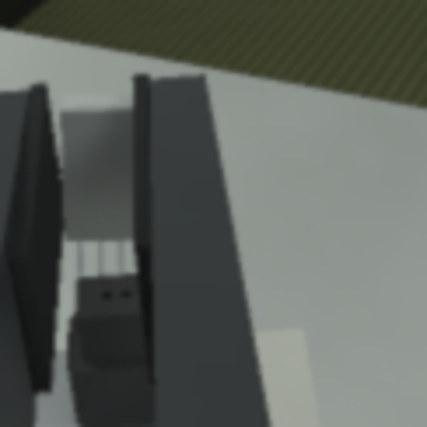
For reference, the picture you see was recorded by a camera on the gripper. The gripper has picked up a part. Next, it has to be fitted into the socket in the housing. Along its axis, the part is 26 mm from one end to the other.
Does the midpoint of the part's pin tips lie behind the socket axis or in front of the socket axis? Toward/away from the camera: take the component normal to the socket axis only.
in front
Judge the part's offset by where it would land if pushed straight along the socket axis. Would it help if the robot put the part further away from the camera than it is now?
Yes
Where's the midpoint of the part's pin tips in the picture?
(101, 273)
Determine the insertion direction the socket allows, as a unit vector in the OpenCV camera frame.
[0.10, 0.86, 0.50]
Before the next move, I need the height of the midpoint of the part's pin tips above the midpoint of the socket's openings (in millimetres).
6.8
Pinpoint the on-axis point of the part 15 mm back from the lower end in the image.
(99, 175)
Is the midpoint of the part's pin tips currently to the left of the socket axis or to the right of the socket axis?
left
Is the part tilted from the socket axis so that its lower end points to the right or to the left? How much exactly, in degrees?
5 degrees left
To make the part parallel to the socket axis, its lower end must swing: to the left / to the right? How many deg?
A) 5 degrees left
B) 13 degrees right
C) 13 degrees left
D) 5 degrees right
D
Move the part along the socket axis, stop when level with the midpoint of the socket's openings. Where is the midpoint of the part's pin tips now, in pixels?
(106, 315)
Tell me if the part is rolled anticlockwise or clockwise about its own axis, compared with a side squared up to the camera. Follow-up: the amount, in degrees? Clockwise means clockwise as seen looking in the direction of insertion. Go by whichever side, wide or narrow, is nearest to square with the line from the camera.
Unclear from this view: probably between 15 degrees clockwise and 14 degrees anticlockwise. I'd look again from closer, or from another side.
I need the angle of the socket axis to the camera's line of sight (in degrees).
51
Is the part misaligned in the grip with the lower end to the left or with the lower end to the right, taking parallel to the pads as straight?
left
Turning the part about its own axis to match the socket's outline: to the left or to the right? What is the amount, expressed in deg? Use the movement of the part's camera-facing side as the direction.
Hard to tell from this view: somewhere between 15 degrees left and 14 degrees right. A closer look or another angle would help.
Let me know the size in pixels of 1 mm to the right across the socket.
7.7
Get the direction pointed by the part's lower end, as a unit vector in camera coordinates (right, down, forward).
[0.00, 0.85, 0.52]
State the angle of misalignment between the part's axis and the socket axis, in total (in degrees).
6
